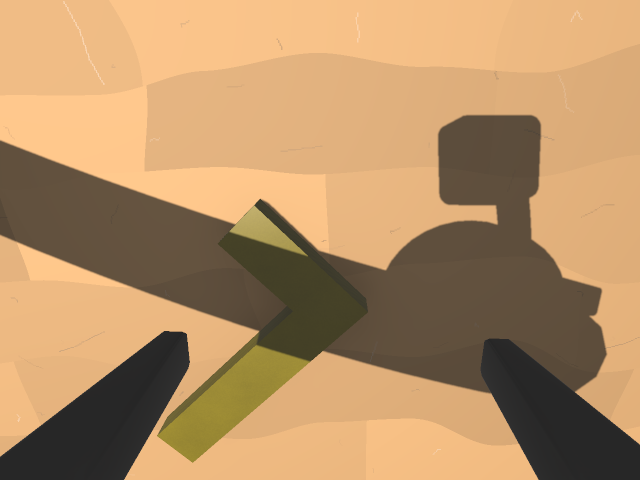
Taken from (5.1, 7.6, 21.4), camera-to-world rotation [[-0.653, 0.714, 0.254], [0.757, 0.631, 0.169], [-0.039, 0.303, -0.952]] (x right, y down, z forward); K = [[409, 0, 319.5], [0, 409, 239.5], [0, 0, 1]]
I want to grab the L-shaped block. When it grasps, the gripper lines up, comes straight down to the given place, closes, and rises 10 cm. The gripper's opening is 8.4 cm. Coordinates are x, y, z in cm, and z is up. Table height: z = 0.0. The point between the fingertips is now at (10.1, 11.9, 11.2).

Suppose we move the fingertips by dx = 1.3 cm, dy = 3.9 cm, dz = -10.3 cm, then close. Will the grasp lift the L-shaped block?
No
